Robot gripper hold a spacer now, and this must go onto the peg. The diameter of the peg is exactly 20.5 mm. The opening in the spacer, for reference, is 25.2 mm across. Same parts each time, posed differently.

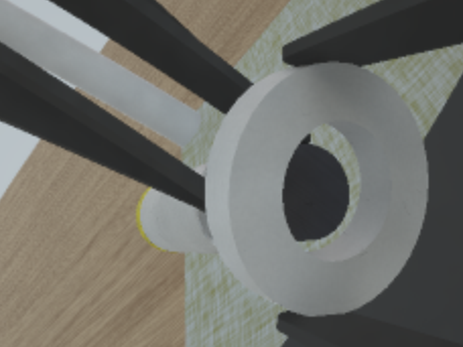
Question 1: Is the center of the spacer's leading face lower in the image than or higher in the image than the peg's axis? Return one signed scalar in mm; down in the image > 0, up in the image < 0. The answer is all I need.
-0.9
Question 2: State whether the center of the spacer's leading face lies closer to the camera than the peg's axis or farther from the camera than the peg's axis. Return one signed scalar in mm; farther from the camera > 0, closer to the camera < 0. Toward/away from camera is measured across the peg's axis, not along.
-4.9
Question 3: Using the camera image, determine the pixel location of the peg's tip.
(309, 191)

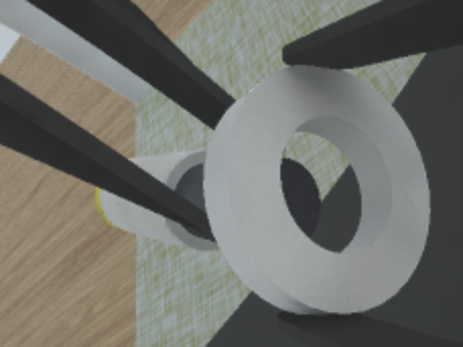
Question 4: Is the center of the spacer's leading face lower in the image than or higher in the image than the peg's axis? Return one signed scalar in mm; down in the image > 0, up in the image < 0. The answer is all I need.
-2.6
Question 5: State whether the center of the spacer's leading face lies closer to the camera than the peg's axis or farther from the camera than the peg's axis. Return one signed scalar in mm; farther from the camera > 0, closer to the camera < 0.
-0.6
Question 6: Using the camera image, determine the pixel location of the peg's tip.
(281, 206)

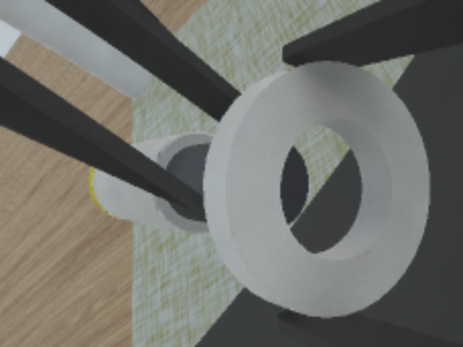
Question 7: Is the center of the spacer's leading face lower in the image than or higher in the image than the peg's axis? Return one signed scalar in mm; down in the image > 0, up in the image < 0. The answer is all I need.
0.9
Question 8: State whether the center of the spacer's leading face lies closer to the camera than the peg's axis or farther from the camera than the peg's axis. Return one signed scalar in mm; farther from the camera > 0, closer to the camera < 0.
1.9
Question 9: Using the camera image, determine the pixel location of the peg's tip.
(268, 183)

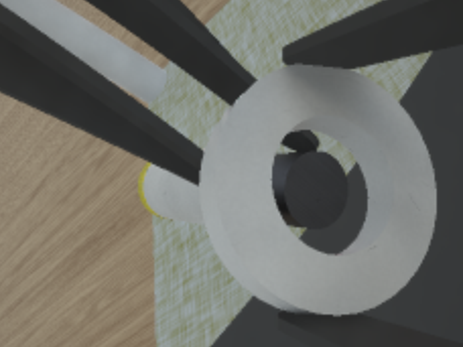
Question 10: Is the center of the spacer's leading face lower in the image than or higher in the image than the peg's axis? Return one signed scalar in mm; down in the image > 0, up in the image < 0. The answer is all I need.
0.8
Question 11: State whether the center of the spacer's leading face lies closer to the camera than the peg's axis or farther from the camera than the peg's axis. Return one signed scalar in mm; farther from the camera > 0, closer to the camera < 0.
-24.6
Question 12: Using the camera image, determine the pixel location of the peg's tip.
(317, 190)
